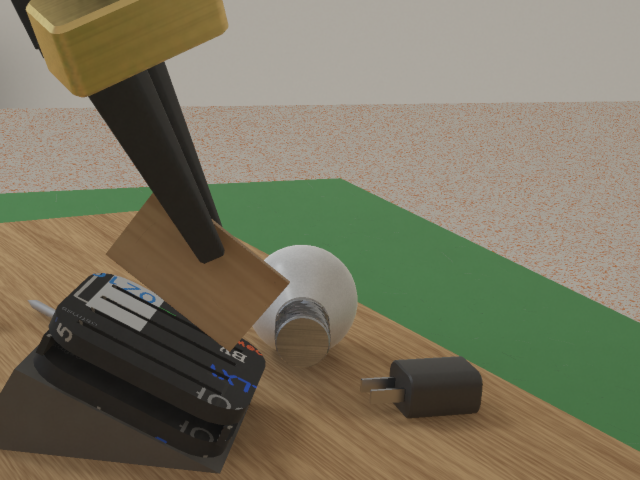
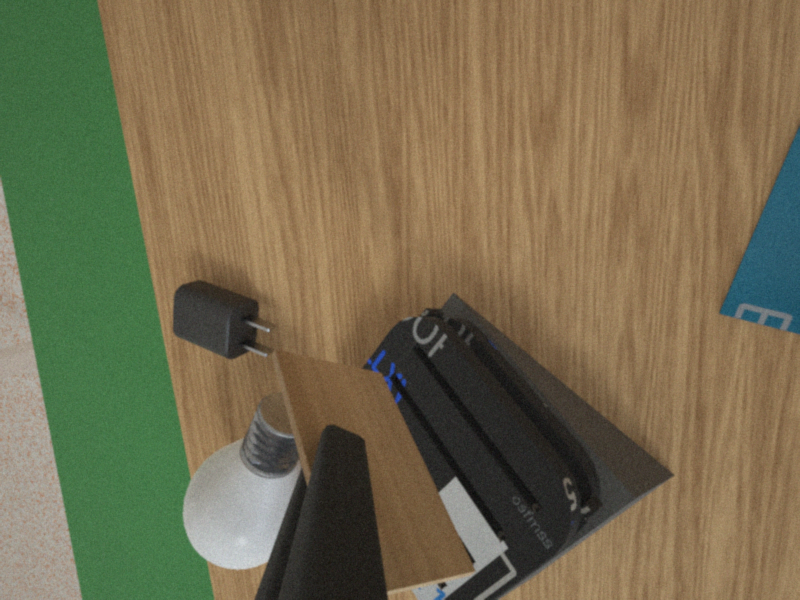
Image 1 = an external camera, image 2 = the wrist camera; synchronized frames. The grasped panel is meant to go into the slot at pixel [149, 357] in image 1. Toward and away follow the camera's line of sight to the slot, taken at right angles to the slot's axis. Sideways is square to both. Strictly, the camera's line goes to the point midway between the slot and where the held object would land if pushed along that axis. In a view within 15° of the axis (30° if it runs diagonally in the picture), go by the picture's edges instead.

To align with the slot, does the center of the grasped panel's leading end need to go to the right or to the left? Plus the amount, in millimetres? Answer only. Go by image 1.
right, 2.9 mm
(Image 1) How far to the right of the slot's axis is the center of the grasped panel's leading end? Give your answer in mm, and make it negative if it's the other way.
-2.9
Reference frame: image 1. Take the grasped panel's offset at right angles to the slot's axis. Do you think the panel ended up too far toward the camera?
No
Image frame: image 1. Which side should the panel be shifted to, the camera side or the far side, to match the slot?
The camera side, 8.6 mm.
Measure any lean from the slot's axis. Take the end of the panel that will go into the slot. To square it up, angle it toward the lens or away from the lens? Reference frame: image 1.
Toward the lens
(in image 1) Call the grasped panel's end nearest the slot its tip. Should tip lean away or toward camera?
toward
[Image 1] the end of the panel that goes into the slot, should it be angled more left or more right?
right
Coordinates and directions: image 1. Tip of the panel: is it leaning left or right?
Left.
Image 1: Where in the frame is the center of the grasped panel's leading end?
(168, 302)
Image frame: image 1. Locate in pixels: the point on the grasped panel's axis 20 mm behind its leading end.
(196, 268)
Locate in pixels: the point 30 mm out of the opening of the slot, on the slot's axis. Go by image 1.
(180, 294)
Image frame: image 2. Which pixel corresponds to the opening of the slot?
(469, 418)
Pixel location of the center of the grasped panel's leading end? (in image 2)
(419, 458)
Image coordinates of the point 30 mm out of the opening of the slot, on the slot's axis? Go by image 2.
(407, 436)
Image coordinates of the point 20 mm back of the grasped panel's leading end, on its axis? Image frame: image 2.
(367, 455)
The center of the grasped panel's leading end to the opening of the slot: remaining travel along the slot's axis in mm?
21.0 mm
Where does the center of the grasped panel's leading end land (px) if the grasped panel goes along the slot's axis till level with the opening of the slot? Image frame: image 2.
(460, 443)
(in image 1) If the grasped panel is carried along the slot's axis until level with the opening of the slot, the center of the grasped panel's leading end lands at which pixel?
(147, 345)
